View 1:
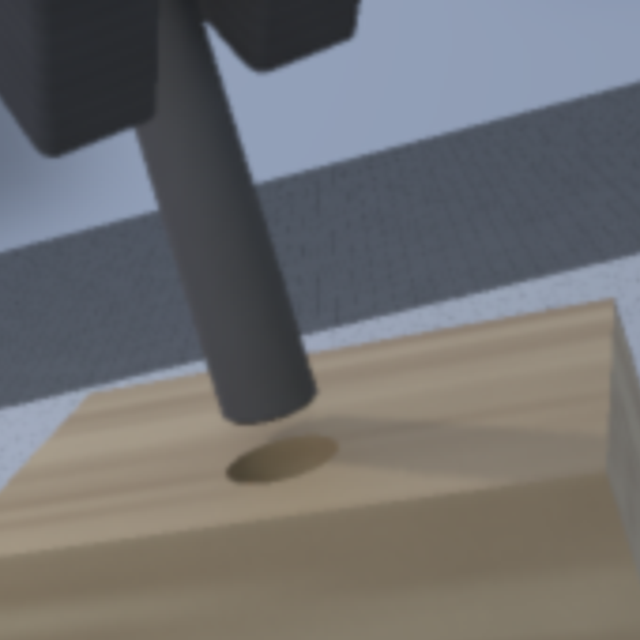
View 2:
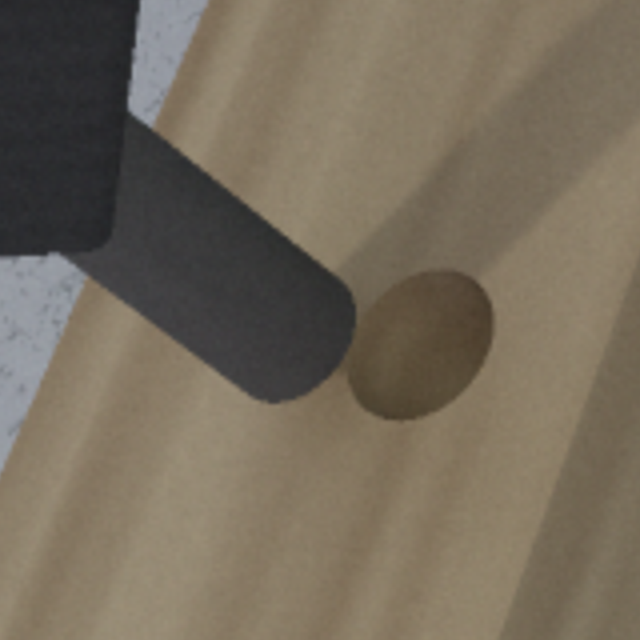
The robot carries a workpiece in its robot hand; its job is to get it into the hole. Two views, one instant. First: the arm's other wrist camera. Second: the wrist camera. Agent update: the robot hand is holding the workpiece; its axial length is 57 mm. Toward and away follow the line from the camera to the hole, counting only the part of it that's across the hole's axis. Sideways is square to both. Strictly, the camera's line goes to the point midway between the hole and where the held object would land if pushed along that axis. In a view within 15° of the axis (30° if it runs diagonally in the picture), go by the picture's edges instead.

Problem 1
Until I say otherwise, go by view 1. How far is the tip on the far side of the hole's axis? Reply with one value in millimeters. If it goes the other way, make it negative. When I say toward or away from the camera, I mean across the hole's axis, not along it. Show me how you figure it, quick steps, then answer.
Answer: View 1: tip at (271, 407), hole at (281, 459)
View 2: tip at (297, 339), hole at (418, 344)
Let g be the gap along the axis, d the offset away from view 1's camera, and s the offset to the right in view 1
s ≈ 0.4 mm
In view 1 it looks 4.0 mm out along the axis: 0.95 g + 0.32 d = 4.0
In view 2 it looks 3.9 mm across the axis (down is positive): 0.68 d - 0.73 s = 3.9
Solving: g = 2.1 mm, d = 6.2 mm
Answer: 6.2
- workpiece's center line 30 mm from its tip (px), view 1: (161, 50)
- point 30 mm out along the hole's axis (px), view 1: (166, 84)
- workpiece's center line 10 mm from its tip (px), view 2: (181, 250)
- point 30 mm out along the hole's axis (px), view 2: (49, 49)
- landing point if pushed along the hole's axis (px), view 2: (321, 358)
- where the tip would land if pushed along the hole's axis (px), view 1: (279, 433)
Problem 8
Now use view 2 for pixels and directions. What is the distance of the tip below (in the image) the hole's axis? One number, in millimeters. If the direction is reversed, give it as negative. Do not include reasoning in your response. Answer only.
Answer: 3.8
